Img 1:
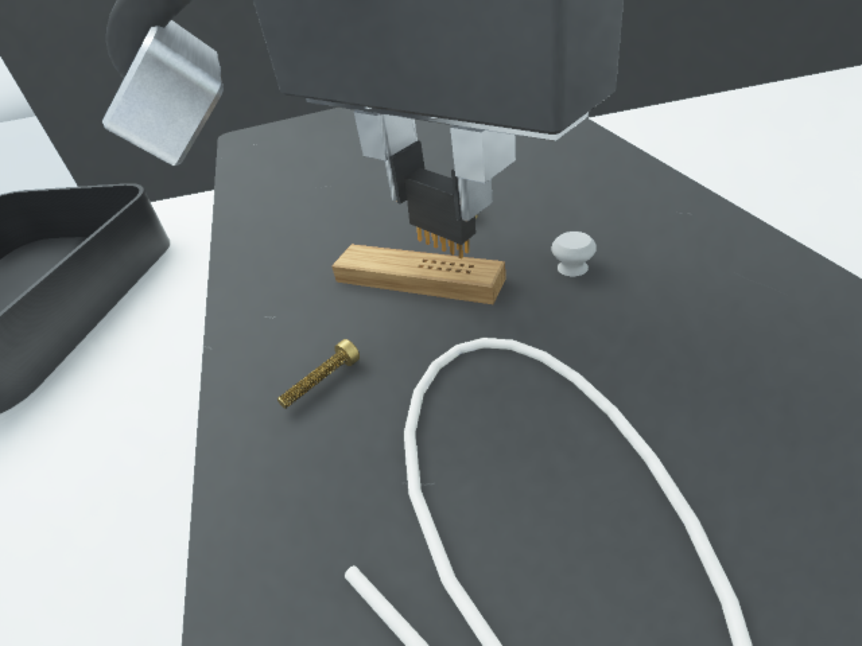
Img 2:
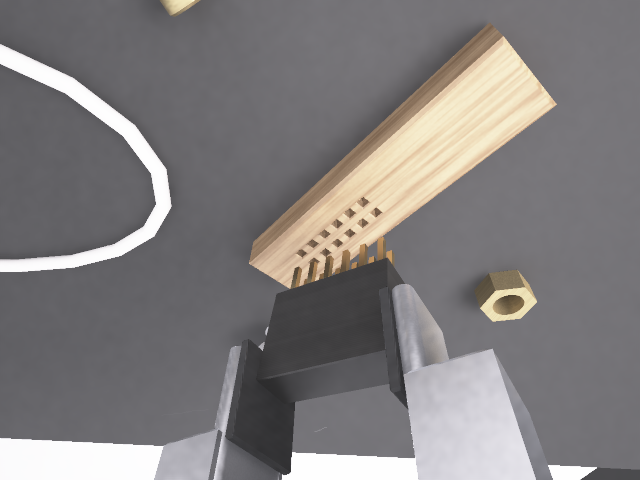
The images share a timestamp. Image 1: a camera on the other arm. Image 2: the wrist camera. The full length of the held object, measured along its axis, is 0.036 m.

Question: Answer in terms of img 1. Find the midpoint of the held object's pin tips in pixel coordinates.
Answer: (443, 246)

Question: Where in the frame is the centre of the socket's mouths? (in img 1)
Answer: (445, 266)

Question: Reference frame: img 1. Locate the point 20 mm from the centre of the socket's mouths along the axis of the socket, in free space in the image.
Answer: (441, 231)

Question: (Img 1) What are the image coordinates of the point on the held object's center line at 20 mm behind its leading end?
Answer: (441, 211)

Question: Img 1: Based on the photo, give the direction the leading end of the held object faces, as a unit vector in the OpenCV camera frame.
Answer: [0.07, 0.71, 0.70]

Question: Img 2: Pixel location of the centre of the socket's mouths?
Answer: (337, 234)

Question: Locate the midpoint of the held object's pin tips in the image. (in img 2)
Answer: (342, 261)

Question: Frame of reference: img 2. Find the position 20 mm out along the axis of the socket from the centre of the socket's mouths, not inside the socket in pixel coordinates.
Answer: (338, 285)

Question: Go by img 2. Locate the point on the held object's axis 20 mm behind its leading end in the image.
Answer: (336, 321)

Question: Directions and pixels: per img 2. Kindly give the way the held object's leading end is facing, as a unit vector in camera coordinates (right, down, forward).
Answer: [0.12, -0.68, 0.72]

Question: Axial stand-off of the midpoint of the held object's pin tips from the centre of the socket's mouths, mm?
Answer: 11 mm

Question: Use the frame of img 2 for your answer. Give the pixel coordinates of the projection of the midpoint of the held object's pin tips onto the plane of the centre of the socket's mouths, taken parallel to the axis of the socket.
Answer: (342, 235)

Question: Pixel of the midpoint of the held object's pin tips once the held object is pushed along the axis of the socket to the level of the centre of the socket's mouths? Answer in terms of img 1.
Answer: (445, 264)

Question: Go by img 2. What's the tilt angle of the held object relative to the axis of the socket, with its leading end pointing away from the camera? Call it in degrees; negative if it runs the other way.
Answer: -1.7

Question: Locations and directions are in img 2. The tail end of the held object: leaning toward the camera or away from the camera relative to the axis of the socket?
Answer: Away

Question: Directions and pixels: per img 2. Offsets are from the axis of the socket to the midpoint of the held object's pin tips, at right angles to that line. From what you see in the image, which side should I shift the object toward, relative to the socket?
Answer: The left

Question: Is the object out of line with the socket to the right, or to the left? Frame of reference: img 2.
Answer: right

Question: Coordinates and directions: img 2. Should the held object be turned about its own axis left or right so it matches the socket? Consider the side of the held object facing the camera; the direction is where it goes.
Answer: Left

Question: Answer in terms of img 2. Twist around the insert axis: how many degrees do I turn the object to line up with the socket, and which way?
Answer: 16.8°, counterclockwise

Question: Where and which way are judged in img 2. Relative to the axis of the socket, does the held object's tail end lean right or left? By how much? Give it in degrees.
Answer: 5.5° left
